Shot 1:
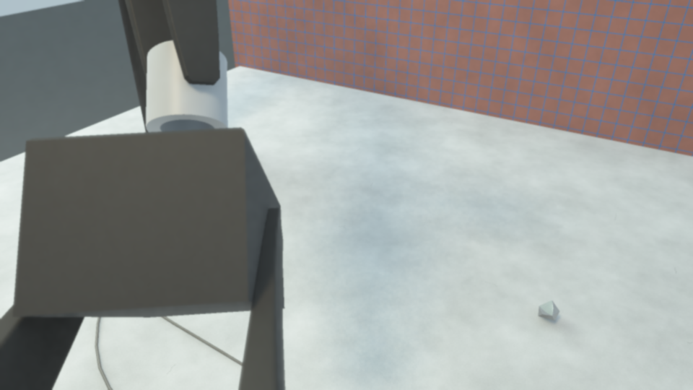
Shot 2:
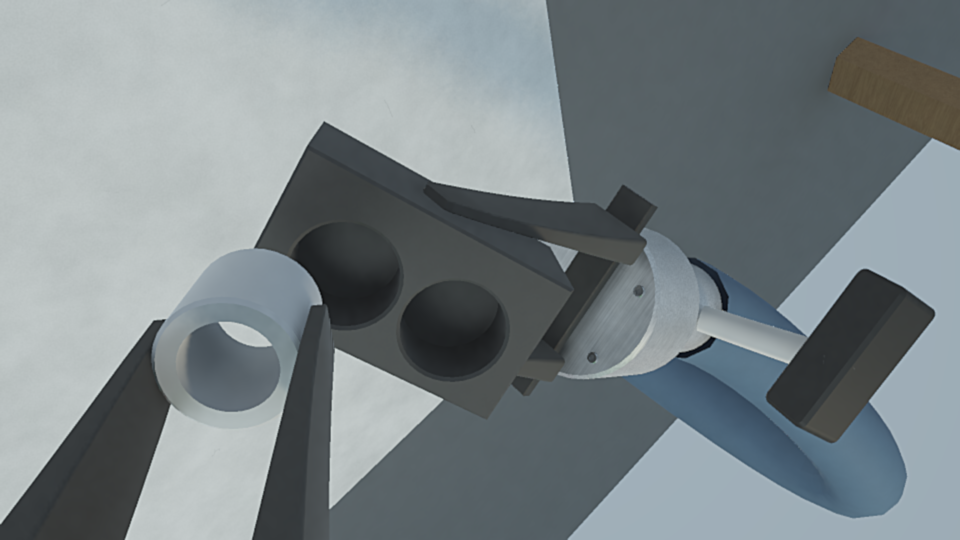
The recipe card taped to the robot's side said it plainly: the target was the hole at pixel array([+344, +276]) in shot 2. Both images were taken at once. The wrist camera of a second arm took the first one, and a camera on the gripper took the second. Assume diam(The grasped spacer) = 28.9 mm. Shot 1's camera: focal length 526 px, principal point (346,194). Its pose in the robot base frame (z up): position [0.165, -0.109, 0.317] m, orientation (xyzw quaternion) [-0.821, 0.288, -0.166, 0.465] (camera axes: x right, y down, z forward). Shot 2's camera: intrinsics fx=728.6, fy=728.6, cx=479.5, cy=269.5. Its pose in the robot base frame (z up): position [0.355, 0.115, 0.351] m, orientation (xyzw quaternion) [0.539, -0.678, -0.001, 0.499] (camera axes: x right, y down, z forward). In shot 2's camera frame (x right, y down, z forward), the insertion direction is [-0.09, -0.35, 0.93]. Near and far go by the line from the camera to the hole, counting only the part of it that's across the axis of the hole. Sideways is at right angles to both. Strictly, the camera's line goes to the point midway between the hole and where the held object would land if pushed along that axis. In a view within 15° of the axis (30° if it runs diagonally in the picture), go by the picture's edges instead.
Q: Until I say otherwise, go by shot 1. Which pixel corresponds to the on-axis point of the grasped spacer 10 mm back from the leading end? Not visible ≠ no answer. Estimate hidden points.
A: (187,104)
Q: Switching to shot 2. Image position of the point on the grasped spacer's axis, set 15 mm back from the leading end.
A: (244,337)
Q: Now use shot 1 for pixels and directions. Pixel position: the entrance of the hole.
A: (190,192)
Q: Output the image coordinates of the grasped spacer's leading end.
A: (187,129)
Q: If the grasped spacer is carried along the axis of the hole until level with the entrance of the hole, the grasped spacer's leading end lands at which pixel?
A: (187,204)
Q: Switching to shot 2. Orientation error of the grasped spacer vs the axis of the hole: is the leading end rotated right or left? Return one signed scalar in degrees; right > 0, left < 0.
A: 0
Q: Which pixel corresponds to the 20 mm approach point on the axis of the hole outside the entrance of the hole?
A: (336,306)
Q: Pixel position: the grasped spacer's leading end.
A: (258,308)
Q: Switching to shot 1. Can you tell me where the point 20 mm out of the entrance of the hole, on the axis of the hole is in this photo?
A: (190,134)
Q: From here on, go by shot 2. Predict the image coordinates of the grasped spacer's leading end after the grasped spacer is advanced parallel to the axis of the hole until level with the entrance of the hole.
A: (279,265)
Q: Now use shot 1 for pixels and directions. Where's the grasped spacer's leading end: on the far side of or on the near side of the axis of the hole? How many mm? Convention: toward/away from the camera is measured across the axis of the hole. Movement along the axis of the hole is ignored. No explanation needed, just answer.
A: 17.0 mm to the far side
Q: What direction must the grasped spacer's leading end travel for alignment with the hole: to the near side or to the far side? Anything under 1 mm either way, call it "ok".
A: near side
